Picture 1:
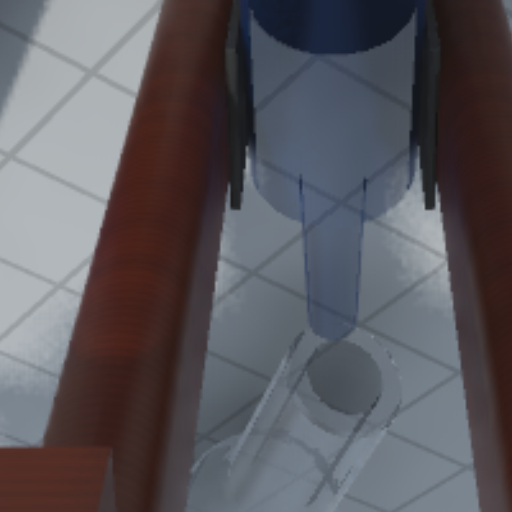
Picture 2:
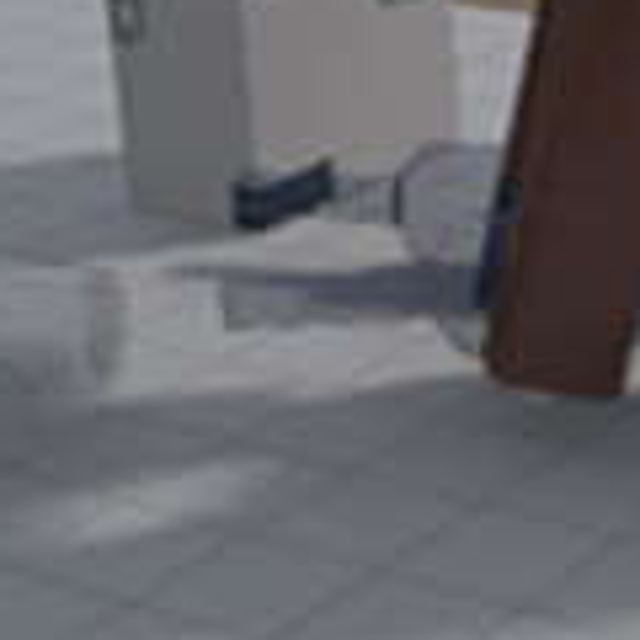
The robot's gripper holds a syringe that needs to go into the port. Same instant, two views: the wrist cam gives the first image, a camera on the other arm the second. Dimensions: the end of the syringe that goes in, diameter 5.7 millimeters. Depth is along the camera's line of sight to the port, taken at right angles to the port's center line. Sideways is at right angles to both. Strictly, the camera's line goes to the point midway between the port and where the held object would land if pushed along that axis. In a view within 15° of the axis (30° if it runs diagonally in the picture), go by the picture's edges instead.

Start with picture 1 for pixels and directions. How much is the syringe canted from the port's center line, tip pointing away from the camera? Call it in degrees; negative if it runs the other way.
9
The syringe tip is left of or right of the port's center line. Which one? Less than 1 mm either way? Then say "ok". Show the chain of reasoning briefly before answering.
Tip at [332, 318], port at [345, 376]
Gap along the axis ≈ 10.3 mm
Pushed straight in, it lands at [299, 377]
Its miss has a component of 39.1 px left
Scale that way ≈ 10.41 px/mm
Offset = 39.1 / 10.41 = 3.8 mm
So: Left
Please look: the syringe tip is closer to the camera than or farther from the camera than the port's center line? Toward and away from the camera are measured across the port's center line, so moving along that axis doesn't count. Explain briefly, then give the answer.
Picture 1: tip at [332, 318], port at [345, 376]
Picture 2: tip at [224, 306], port at [103, 330]
Let g be the gap along the axis, d the offset away from picture 1's camera, and s the offset to the right in picture 1
s ≈ -3.8 mm
In picture 1 it looks 3.6 mm out along the axis: 0.59 g + 0.81 d + 0.02 s = 3.6
In picture 2 it looks 11.0 mm out along the axis: 0.91 g - 0.03 d - 0.4 s = 11.0
Solving: g = 10.3 mm, d = -3.0 mm
So: Closer
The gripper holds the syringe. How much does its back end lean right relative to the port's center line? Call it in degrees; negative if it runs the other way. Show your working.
Tip at [332, 318]
30 mm back along its center line: [332, 95]
If it were straight, that would be at [451, 107]
The difference has a component of 106.4 px left
At about 12.68 px/mm, that's 106.4 / 12.68 = 8.4 mm
Its back end leans asin(8.4 / 30) = 16° that way, so its tip points right
So: -16
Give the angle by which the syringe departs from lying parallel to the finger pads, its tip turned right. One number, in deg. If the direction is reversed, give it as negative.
0
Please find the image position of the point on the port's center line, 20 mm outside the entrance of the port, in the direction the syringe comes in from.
[416, 257]
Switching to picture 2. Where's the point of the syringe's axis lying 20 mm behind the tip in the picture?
[435, 290]
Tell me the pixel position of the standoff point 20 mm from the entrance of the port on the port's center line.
[305, 339]
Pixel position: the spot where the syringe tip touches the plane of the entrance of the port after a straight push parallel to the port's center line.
[122, 302]
